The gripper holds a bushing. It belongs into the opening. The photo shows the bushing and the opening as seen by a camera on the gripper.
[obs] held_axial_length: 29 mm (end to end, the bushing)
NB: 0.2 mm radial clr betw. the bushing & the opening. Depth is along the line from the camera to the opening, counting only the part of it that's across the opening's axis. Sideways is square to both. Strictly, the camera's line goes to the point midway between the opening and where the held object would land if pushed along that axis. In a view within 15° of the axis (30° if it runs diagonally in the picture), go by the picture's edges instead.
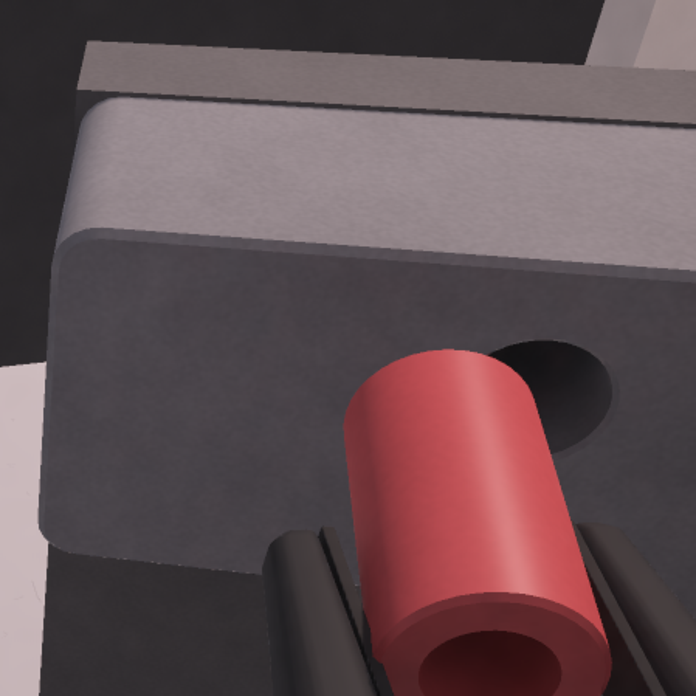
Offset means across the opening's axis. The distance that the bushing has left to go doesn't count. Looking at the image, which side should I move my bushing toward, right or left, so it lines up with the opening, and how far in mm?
Right, 8 mm

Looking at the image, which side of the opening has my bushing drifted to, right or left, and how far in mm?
Left, 8 mm

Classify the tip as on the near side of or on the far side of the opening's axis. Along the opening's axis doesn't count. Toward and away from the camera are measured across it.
Near side
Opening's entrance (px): (531, 404)
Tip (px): (437, 424)
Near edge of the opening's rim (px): (518, 346)
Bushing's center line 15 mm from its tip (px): (461, 542)
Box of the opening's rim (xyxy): [452, 343, 613, 461]
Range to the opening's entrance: 15.3 cm
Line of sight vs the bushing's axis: 38 deg
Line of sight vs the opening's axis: 38 deg
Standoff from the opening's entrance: 26 mm
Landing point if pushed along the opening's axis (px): (406, 268)
